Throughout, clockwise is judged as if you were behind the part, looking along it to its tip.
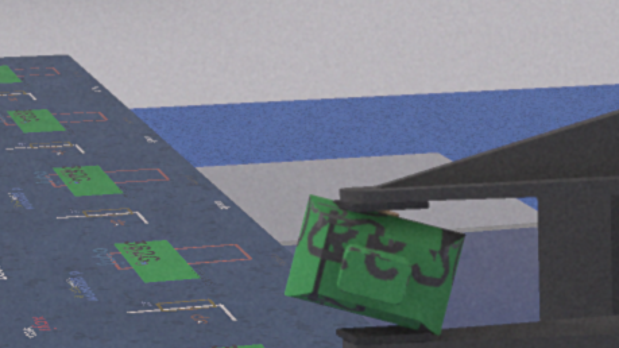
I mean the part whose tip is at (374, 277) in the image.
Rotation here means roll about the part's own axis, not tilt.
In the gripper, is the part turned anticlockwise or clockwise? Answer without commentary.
Anticlockwise
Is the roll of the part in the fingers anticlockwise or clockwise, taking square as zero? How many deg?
15 degrees anticlockwise
